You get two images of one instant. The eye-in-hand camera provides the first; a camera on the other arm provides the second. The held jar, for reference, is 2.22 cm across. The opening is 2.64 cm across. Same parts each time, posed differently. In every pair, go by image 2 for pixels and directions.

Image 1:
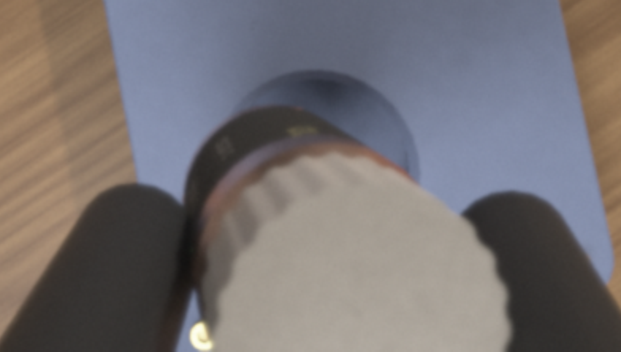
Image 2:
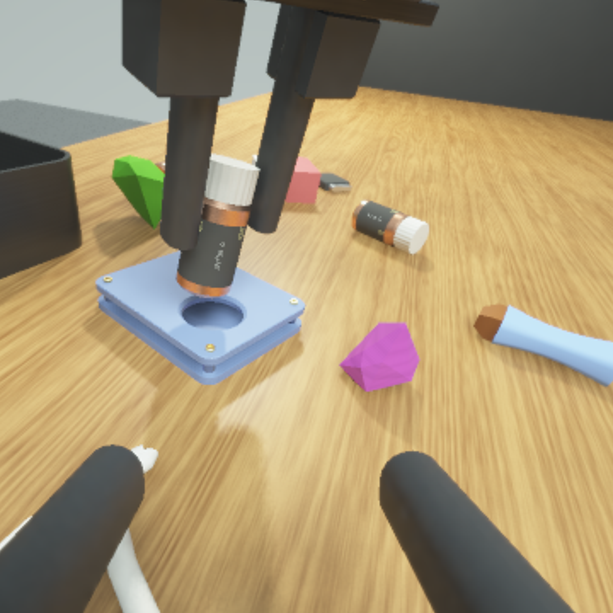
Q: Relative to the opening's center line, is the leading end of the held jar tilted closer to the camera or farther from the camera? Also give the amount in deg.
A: 7° closer
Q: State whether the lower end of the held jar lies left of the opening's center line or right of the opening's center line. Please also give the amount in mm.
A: 5 mm left
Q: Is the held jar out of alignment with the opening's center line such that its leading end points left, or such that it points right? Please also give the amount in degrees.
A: 9° left
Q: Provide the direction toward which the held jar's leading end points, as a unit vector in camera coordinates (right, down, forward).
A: [-0.25, 0.85, 0.47]

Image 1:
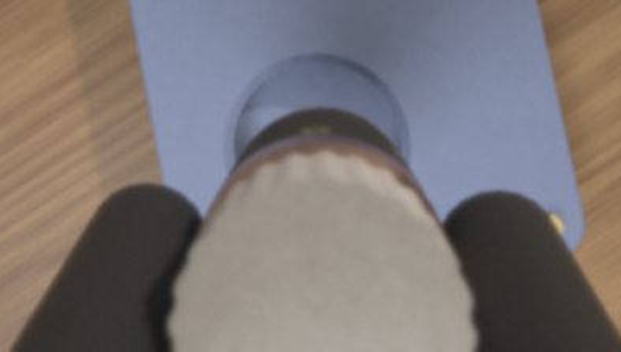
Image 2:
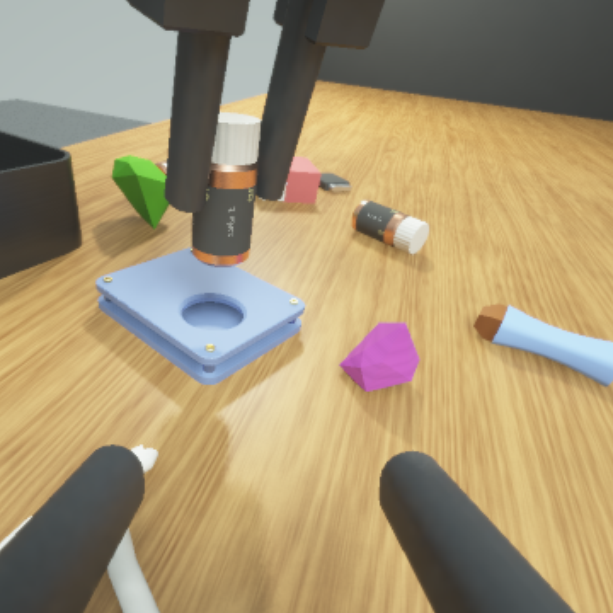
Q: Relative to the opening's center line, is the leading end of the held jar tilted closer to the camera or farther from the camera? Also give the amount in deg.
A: 1° closer
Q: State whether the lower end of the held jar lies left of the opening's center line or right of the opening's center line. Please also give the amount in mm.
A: 2 mm right
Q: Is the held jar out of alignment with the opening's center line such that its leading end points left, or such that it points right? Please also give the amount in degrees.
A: 0°
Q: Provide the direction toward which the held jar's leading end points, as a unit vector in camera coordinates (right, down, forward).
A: [-0.09, 0.81, 0.58]
